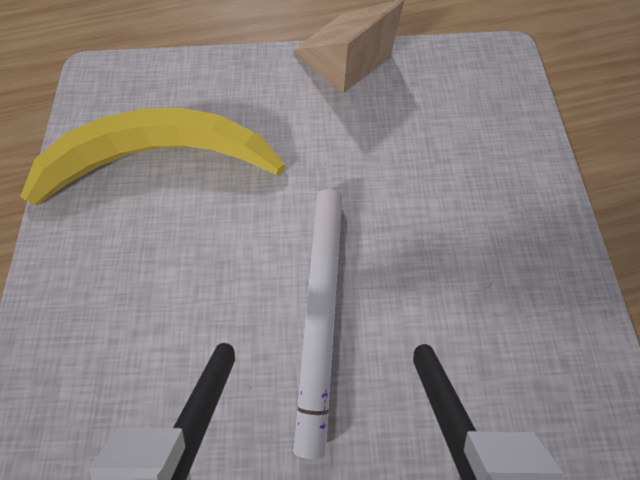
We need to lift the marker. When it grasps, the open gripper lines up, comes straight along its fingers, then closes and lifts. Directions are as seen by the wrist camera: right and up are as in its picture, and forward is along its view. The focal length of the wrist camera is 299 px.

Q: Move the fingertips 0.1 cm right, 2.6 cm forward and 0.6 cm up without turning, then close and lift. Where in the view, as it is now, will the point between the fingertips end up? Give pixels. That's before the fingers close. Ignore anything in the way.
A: [325, 324]

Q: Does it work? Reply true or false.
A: false

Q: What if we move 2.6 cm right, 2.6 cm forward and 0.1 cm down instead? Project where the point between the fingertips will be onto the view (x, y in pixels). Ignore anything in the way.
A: [372, 337]

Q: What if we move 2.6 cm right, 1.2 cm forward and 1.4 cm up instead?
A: [375, 315]

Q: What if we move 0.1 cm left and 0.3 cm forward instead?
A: [320, 351]

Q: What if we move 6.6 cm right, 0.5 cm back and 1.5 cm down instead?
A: [477, 393]

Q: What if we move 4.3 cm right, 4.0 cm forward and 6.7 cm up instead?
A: [396, 212]

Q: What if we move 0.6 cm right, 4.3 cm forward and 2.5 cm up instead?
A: [333, 283]
